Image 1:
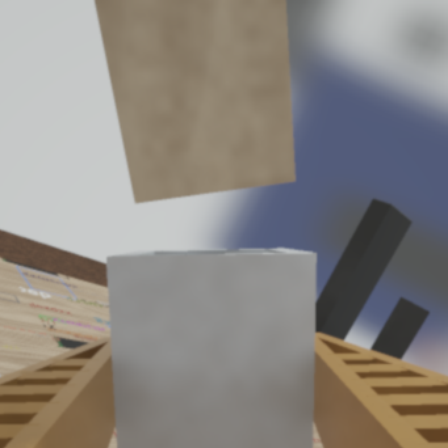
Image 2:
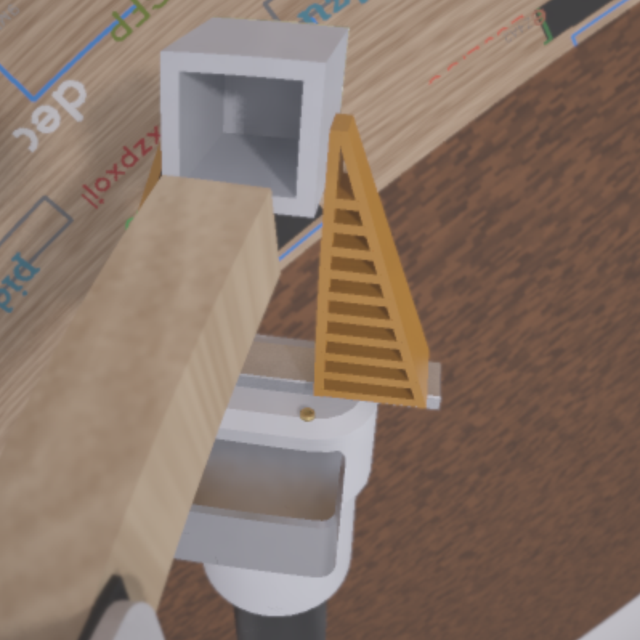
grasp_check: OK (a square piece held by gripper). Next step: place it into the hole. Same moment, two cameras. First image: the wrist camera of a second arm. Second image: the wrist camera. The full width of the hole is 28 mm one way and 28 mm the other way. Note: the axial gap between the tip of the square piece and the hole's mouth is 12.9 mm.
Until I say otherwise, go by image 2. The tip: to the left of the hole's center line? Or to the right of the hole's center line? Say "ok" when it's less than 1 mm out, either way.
Left

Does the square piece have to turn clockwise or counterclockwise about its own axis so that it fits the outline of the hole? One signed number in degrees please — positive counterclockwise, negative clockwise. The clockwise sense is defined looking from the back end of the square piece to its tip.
-2

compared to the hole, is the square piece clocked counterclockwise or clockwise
counterclockwise

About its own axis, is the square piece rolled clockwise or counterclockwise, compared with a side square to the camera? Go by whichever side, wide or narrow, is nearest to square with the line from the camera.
Counterclockwise

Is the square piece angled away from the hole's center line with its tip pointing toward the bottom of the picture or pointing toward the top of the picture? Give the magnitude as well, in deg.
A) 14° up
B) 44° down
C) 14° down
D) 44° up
A

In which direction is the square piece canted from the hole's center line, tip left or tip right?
Right

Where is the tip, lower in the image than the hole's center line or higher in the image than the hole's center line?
Lower

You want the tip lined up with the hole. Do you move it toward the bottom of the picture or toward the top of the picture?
Up
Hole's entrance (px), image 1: [211, 251]
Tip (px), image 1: [210, 180]
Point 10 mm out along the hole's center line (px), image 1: [210, 203]
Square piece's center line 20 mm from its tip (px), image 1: [194, 50]
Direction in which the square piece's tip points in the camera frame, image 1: [0.12, 0.90, 0.42]
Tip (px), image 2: [222, 225]
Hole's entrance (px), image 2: [238, 135]
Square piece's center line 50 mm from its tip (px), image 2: [128, 417]
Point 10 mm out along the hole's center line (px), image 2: [226, 151]
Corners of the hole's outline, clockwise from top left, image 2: [179, 71], [303, 80], [296, 198], [180, 187]
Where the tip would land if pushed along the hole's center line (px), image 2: [237, 200]
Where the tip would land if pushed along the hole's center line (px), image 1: [212, 254]
